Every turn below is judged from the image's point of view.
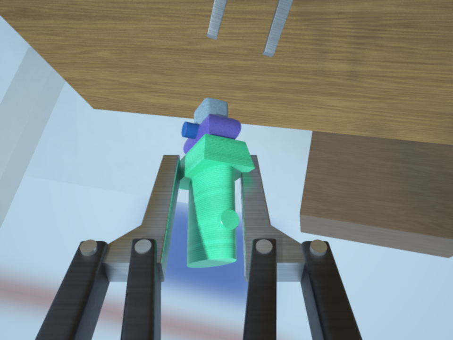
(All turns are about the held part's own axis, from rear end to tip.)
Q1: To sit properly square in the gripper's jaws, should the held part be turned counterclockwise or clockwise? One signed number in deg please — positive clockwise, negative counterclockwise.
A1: -26
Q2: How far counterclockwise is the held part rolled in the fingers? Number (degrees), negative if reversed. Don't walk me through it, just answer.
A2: -26
